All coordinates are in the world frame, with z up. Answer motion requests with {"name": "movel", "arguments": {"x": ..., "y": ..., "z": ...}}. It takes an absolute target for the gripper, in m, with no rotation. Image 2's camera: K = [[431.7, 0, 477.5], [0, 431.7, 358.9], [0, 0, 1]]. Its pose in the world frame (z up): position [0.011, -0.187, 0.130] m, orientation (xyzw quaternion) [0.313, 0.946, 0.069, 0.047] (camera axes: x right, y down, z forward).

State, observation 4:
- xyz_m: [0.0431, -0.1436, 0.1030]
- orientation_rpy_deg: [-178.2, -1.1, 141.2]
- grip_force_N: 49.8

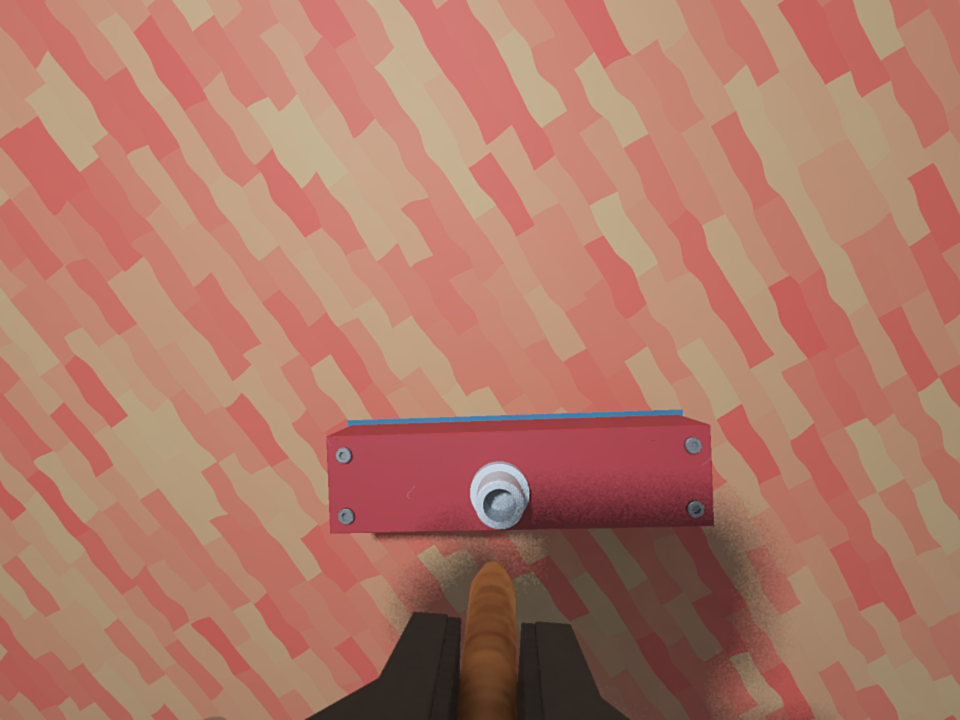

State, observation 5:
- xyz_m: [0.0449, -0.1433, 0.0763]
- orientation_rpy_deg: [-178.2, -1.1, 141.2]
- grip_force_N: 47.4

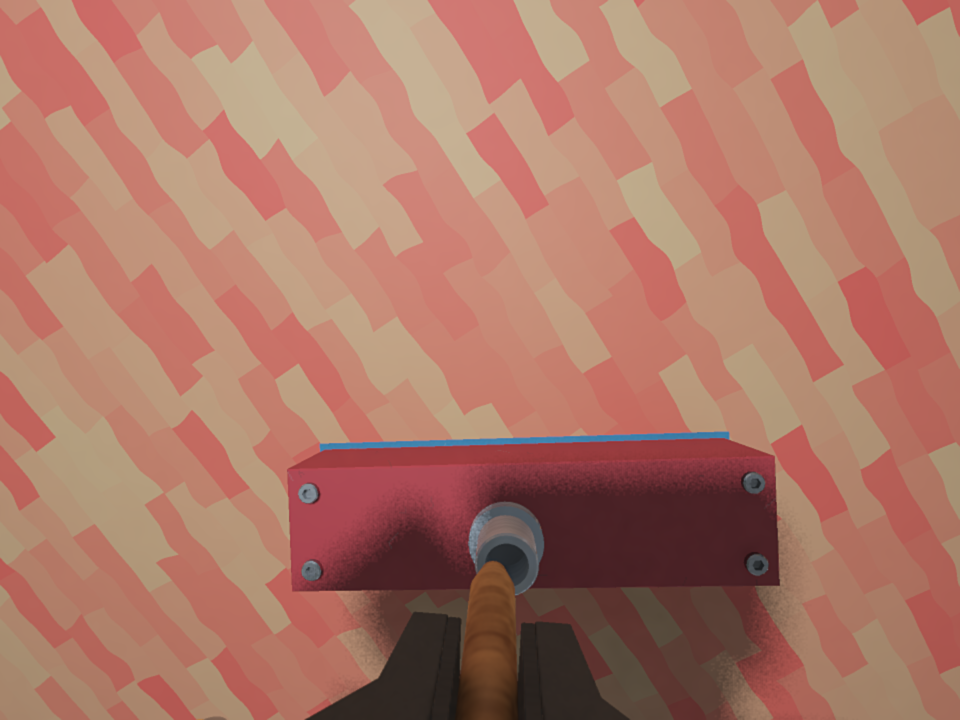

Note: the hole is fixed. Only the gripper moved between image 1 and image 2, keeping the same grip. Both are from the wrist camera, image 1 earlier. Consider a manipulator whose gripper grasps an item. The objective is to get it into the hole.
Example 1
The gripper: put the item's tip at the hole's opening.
{"name": "movel", "arguments": {"x": 0.0426, "y": -0.1419, "z": 0.0745}}
